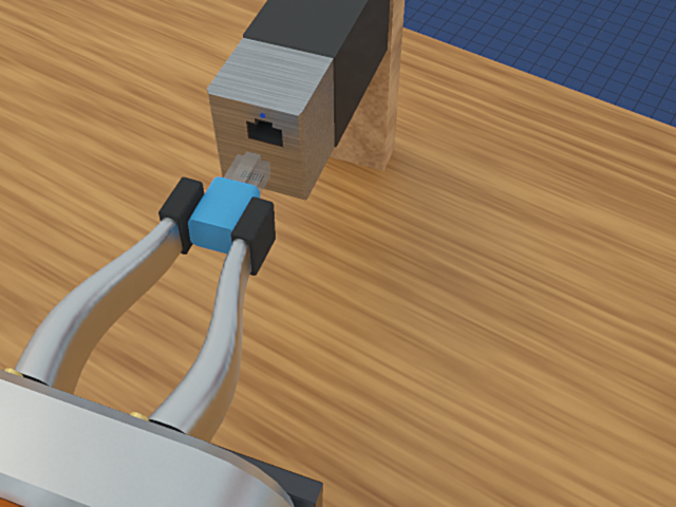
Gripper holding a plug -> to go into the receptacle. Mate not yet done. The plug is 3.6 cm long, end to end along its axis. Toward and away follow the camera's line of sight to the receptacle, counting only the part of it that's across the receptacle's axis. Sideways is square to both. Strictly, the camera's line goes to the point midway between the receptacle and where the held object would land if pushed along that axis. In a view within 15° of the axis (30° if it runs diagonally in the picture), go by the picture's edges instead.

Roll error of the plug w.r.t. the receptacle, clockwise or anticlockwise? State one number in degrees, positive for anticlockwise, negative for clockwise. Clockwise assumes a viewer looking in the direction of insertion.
-2
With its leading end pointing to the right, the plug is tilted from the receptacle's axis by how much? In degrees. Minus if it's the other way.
-1
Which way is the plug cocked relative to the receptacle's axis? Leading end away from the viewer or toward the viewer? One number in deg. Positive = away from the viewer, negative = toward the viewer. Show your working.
If it were straight, the plug would be seen about 52° from end-on
It's seen about 47° from end-on
Its tail end leans 52 - 47 = 5° toward the viewer, so its leading end points away from the viewer
Final answer: 5
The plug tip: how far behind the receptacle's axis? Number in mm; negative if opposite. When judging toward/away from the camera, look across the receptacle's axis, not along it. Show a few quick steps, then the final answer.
Leading end at (254, 164), receptacle at (264, 134)
Gap along the axis ≈ 8.6 mm
Pushed straight in, it lands at (264, 148)
Its miss has a component of 12.1 px away from the viewer
Scale that way ≈ 1.88 px/mm
Offset = 12.1 / 1.88 = 6.4 mm
Final answer: 6.4
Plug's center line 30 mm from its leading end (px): (220, 225)
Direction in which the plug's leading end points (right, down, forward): [0.29, -0.70, 0.65]
